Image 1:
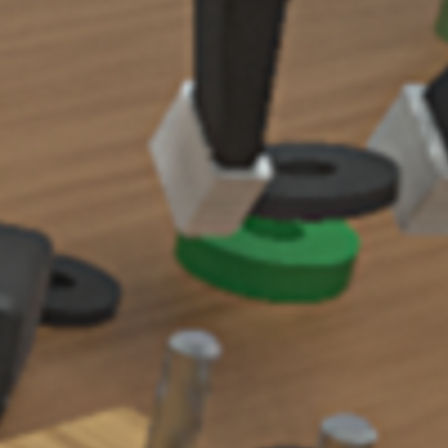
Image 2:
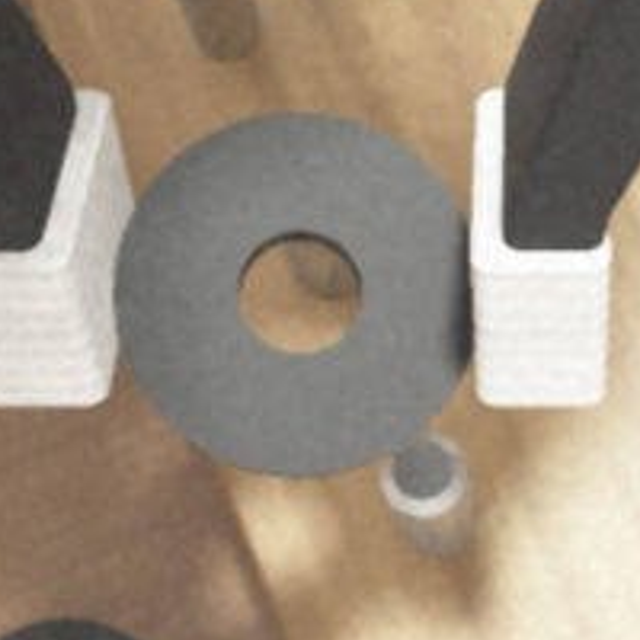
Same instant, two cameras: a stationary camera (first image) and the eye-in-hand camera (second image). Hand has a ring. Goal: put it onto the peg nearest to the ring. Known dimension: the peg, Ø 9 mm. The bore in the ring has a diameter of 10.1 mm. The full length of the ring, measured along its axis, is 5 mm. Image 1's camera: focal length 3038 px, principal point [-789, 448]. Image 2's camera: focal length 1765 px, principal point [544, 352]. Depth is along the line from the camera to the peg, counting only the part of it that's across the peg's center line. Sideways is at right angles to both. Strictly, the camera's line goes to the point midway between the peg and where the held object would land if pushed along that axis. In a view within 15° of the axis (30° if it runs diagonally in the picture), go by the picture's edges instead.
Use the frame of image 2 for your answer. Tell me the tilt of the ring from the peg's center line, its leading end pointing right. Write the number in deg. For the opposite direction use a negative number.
-8
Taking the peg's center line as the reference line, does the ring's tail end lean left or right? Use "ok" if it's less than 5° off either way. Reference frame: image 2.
right
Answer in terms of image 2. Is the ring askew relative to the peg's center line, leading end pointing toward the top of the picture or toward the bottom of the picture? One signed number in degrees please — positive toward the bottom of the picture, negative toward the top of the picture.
-8
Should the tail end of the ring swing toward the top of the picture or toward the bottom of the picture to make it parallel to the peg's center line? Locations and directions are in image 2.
up
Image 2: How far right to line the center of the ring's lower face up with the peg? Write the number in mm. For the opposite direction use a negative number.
8
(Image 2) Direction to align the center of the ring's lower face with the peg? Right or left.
right
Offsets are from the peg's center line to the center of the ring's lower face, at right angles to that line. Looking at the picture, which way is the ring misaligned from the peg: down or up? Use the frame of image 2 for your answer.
Up
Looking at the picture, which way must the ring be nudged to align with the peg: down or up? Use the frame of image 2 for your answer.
Down
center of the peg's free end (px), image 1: [197, 338]
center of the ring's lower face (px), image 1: [305, 194]
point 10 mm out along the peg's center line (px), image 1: [209, 288]
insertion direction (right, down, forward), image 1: [-0.06, 0.87, 0.49]
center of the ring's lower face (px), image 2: [300, 300]
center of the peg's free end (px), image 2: [422, 470]
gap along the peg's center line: 32 mm
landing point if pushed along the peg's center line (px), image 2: [342, 388]
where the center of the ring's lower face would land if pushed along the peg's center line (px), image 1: [261, 360]
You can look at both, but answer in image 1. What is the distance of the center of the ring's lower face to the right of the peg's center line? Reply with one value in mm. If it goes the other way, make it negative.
12
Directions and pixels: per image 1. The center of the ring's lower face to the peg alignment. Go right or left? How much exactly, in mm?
left, 12 mm
